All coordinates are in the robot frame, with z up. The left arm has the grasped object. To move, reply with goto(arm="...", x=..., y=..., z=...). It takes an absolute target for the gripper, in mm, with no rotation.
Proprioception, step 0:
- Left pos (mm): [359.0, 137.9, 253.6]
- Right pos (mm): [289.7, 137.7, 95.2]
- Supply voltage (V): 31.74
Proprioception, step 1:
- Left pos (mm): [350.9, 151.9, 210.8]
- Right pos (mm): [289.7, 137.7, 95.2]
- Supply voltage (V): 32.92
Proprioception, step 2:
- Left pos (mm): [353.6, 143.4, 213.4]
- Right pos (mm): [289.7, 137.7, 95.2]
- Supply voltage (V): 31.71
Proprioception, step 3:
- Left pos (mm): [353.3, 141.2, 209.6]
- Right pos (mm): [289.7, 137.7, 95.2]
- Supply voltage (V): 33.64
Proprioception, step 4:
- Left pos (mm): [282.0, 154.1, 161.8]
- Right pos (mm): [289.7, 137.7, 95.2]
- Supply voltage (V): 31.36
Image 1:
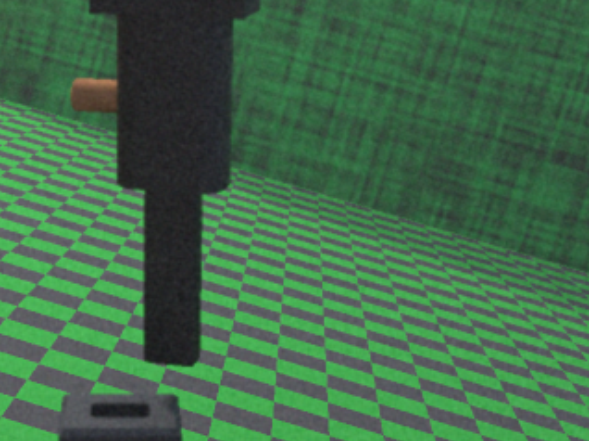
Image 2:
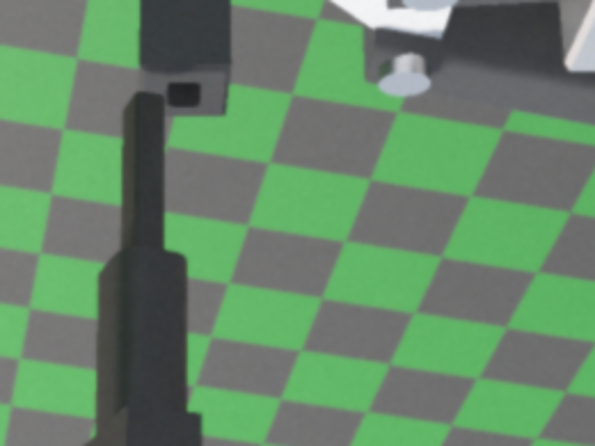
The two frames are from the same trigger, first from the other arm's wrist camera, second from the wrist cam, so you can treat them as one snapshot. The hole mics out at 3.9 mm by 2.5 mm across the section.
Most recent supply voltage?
31.36 V
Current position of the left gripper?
[282.0, 154.1, 161.8]
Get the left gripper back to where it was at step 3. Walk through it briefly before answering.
Now at [282.0, 154.1, 161.8]
Move by [71.3, -12.9, 47.8]
x: 282.0 + 71.3 = 353.3
y: 154.1 - 12.9 = 141.2
z: 161.8 + 47.8 = 209.6
So: goto(arm="left", x=353.3, y=141.2, z=209.6)
